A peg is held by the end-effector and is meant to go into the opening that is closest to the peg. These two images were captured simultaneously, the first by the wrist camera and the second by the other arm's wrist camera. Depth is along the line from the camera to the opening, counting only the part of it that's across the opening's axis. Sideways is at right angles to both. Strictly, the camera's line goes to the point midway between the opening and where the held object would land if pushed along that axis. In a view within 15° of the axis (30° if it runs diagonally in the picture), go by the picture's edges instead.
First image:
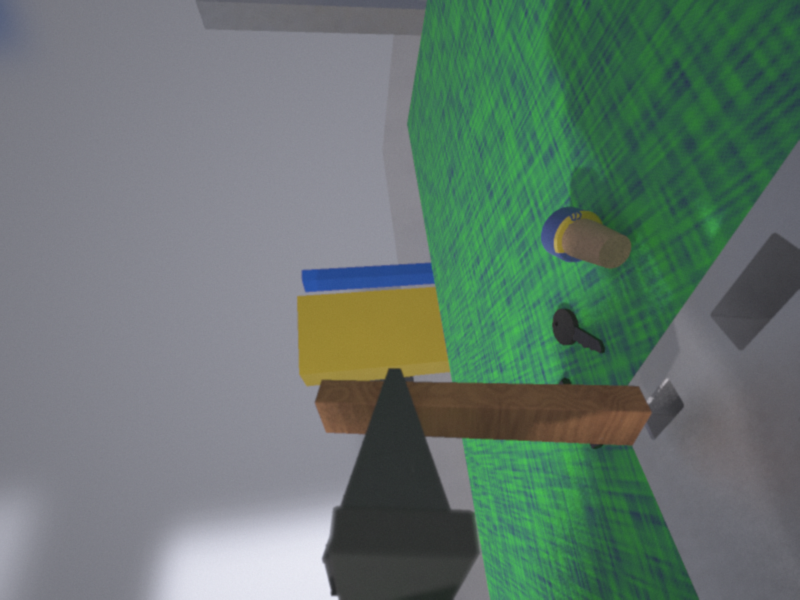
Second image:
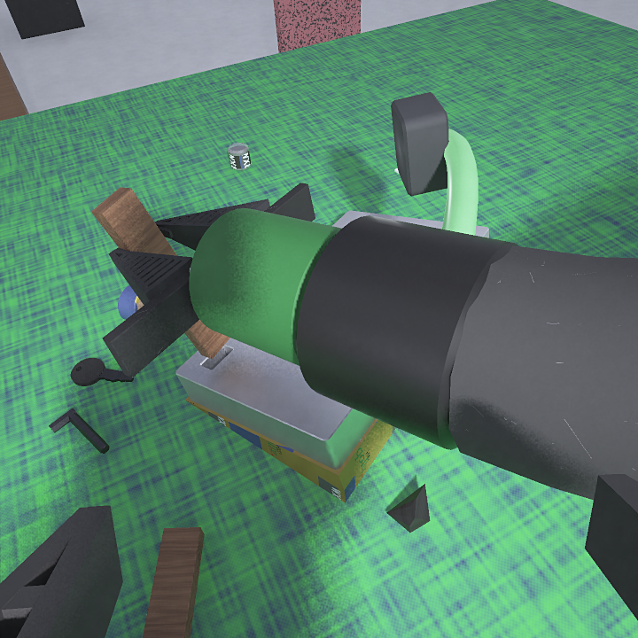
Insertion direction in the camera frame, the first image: [1.00, 0.08, -0.04]
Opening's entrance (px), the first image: (659, 409)
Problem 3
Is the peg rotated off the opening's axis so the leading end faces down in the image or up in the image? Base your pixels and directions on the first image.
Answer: Up
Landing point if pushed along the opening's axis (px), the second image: (222, 357)
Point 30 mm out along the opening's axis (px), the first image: (571, 401)
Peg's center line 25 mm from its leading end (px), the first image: (557, 413)
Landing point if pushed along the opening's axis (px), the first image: (667, 418)
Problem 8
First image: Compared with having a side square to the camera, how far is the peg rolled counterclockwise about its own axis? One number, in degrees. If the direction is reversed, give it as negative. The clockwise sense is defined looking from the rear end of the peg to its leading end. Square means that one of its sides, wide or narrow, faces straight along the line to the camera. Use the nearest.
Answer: 35
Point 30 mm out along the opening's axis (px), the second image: (199, 320)
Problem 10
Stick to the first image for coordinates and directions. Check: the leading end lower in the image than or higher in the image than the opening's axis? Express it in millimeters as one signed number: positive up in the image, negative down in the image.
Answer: -3
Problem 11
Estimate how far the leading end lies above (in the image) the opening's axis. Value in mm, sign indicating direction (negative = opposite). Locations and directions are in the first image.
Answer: -3
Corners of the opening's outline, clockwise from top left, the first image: (666, 378), (683, 405), (652, 439), (639, 412)
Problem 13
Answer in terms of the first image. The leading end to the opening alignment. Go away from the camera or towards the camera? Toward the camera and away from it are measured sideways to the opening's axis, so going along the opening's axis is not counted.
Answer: Away
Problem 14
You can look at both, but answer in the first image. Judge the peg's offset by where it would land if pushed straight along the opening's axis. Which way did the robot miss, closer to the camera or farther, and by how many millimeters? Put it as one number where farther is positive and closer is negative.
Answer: -3 mm
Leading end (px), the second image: (216, 345)
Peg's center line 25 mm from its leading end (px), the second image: (197, 318)
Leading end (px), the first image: (635, 416)
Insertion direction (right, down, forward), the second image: [0.24, 0.76, 0.61]
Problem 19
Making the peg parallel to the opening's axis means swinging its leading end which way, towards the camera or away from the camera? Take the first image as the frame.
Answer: Away
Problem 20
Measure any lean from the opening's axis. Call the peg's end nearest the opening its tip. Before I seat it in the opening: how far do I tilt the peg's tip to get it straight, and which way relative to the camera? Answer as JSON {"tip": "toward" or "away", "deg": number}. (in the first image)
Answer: {"tip": "away", "deg": 7}
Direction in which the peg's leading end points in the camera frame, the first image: [0.99, -0.01, -0.14]
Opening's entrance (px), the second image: (216, 356)
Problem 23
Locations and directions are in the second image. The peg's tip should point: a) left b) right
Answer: a
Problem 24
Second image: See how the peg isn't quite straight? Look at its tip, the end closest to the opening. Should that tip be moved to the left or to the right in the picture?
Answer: Left
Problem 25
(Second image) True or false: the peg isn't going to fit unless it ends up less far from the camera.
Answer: False
